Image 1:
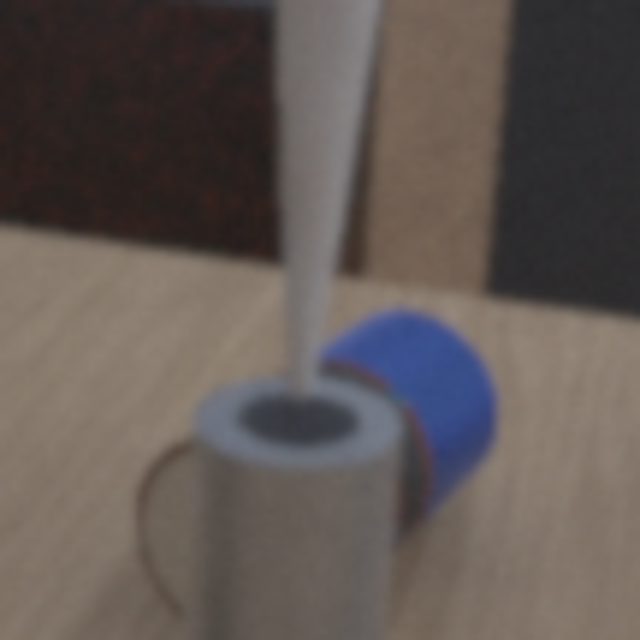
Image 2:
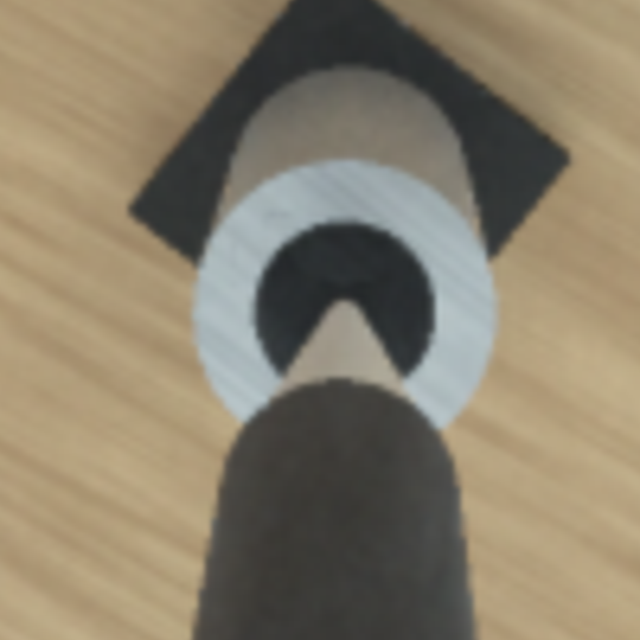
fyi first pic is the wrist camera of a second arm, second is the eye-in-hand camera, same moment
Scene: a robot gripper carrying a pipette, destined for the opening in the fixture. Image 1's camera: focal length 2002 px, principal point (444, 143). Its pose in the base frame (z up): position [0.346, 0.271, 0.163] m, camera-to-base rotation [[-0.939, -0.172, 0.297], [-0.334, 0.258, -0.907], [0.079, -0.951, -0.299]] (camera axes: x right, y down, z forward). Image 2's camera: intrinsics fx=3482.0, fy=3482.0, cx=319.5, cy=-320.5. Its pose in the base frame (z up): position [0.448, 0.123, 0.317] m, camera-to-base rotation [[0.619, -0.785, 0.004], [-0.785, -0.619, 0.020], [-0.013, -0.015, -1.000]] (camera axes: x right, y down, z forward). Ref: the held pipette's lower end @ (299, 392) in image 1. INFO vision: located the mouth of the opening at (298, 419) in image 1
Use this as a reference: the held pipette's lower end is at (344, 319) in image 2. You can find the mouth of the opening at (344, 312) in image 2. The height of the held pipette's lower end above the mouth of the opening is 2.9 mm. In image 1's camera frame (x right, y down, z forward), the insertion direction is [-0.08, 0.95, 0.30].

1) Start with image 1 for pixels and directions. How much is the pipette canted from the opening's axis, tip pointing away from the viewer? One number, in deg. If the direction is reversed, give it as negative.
0
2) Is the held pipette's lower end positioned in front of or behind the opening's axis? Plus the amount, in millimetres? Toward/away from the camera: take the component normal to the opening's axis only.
0.0 mm
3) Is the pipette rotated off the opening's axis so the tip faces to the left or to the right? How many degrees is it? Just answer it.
0°
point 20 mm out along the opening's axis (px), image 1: (309, 232)
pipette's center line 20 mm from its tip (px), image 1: (313, 204)
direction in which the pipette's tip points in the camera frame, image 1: [-0.09, 0.95, 0.30]
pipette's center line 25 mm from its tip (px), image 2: (342, 391)
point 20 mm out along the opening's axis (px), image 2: (342, 364)
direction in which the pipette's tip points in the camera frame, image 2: [0.01, 0.01, 1.00]
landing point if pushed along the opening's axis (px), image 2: (344, 312)
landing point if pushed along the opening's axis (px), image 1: (298, 419)
